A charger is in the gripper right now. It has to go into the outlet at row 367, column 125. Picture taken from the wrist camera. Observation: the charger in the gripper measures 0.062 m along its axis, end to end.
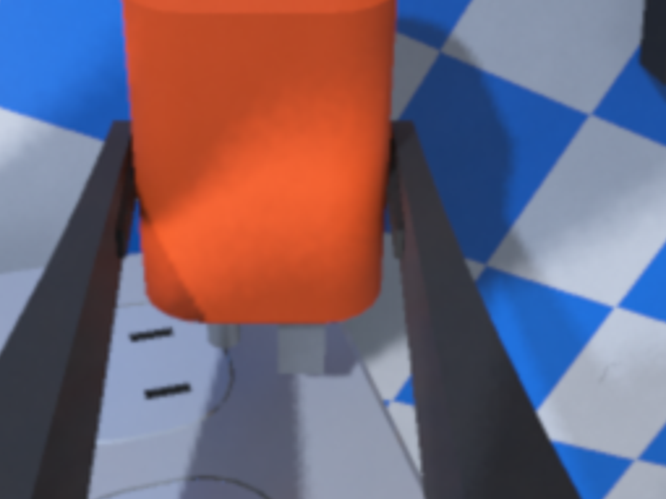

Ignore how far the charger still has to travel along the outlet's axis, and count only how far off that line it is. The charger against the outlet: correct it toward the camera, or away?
away
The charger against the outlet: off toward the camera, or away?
toward the camera
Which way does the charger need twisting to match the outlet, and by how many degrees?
Counterclockwise, 16°
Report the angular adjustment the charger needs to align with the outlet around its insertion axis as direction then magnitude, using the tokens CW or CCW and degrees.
CCW 16
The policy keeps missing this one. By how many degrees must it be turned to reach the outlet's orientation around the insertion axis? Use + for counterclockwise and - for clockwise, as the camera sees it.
16°
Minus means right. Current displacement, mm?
-20 mm
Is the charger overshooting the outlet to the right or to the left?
right
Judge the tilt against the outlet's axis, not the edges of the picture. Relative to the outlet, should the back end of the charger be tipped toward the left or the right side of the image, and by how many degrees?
Toward the right side, 2 degrees
